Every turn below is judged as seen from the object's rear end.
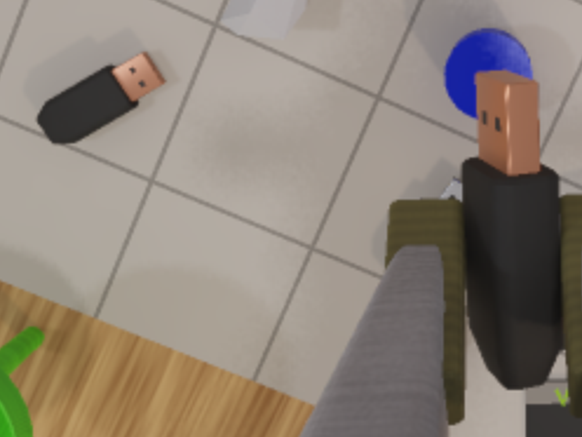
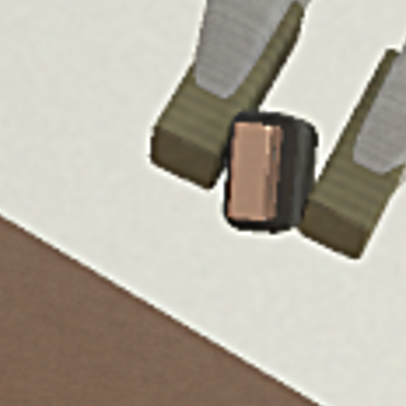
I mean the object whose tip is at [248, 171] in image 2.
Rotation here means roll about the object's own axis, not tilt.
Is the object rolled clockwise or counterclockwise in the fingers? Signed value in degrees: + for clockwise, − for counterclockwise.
+19.9
